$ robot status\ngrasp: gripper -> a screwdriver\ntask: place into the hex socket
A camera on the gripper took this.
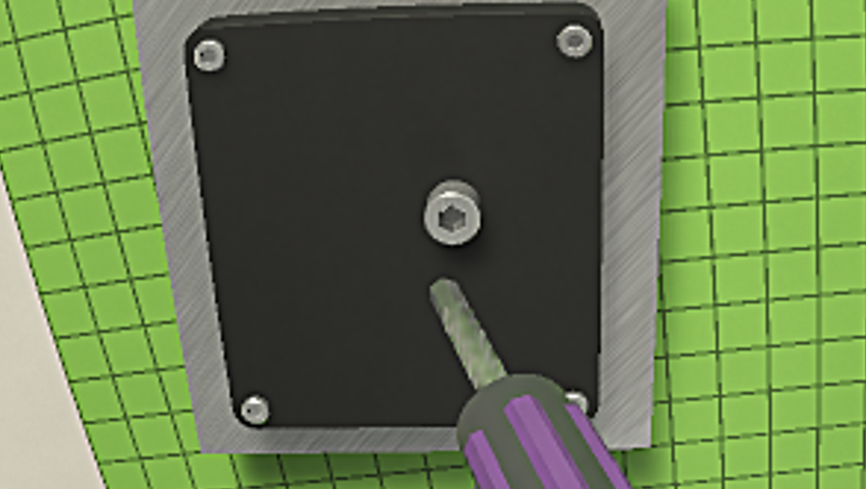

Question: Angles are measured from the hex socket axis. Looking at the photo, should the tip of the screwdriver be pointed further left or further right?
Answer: It should be pointed further right.
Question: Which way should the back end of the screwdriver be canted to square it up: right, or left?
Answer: It should be canted left.
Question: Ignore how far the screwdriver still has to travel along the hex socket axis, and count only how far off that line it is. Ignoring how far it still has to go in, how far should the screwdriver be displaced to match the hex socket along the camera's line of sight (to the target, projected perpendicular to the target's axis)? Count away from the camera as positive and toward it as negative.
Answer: -2 mm
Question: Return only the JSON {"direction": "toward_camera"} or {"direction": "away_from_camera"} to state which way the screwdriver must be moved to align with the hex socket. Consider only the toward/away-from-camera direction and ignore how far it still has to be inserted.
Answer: {"direction": "toward_camera"}
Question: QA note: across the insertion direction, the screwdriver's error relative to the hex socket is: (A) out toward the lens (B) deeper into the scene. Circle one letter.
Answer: B
